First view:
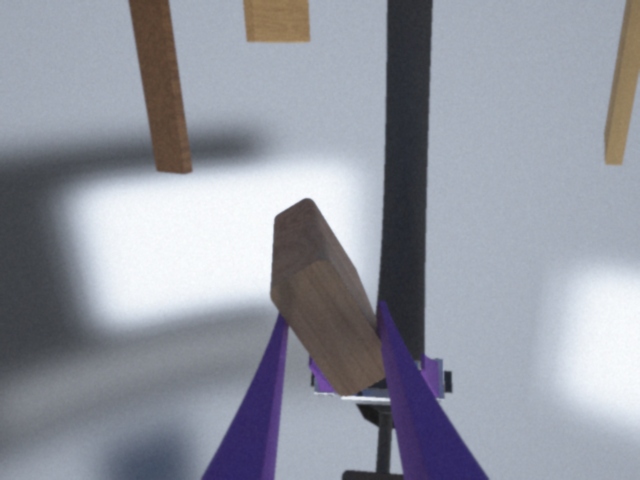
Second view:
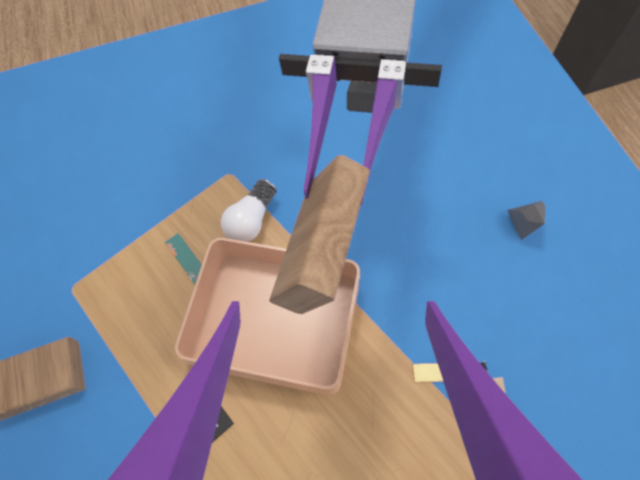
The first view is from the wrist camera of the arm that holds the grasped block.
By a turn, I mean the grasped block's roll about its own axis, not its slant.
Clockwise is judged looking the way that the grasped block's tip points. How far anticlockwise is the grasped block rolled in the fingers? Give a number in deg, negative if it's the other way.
31
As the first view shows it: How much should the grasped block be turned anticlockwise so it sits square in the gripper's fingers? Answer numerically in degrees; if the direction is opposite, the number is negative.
-31
